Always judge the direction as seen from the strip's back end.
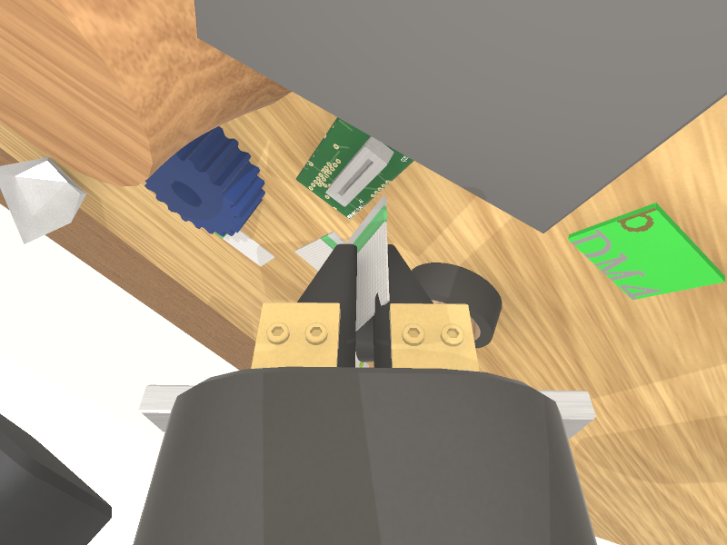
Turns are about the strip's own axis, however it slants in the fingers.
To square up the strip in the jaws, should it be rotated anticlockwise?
yes
